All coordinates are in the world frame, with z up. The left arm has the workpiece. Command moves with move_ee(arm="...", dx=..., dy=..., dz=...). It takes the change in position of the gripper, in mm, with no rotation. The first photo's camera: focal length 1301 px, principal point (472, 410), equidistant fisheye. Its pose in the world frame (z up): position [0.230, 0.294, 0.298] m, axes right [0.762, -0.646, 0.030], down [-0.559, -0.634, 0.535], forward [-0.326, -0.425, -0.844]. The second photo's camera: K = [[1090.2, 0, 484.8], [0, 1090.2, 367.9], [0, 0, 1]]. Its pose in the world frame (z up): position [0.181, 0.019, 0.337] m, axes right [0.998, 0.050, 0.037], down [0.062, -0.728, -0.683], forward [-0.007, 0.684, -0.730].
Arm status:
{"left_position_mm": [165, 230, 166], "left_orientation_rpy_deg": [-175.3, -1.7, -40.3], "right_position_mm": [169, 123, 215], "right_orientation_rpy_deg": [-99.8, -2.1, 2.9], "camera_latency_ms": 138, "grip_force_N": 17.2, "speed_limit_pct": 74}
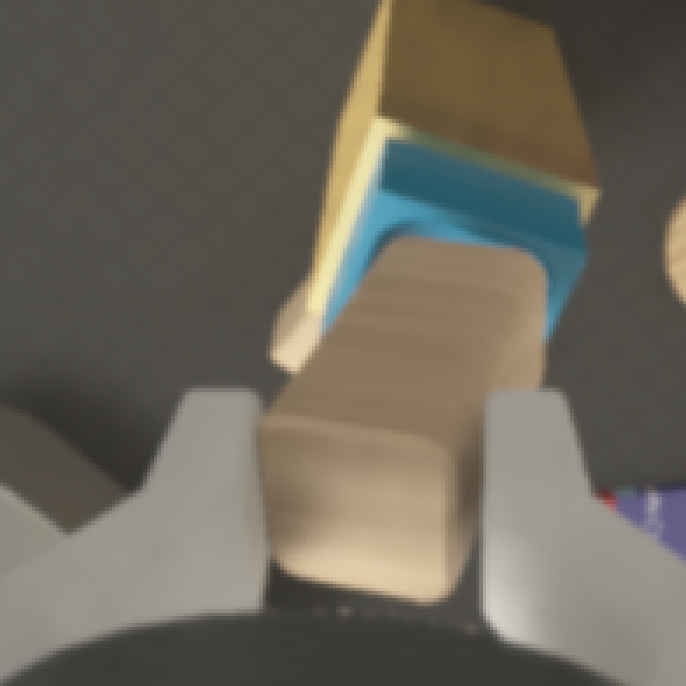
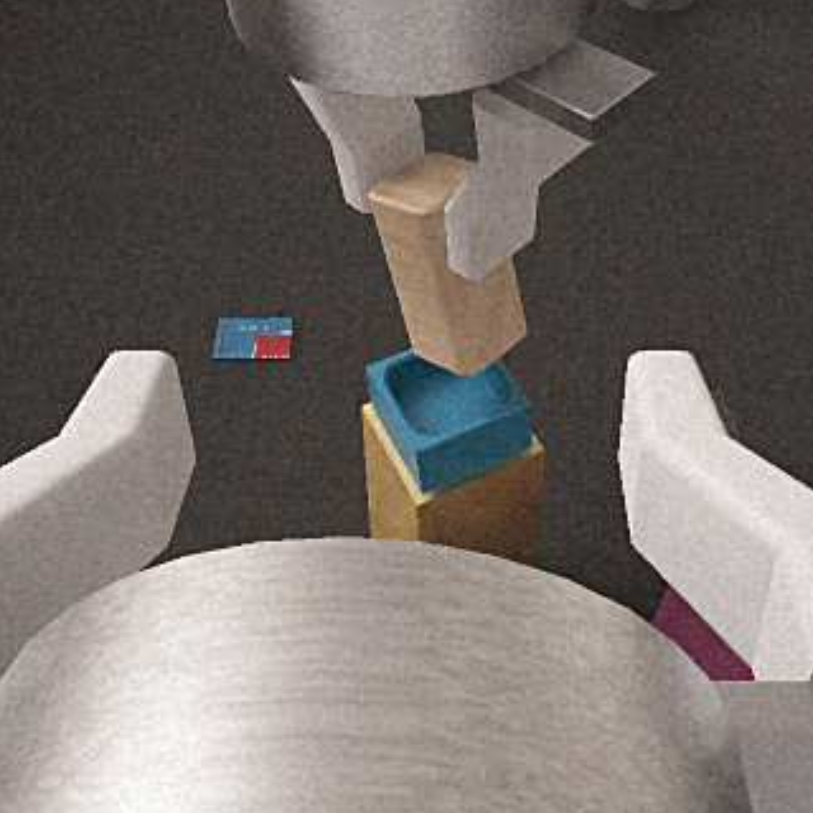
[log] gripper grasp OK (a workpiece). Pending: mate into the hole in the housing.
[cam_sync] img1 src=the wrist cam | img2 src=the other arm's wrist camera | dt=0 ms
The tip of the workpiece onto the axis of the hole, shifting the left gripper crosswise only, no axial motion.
move_ee(arm="left", dx=-7, dy=-4, dz=-1)

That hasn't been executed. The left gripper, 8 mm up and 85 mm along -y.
move_ee(arm="left", dx=0, dy=-85, dz=8)

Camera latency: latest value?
138 ms
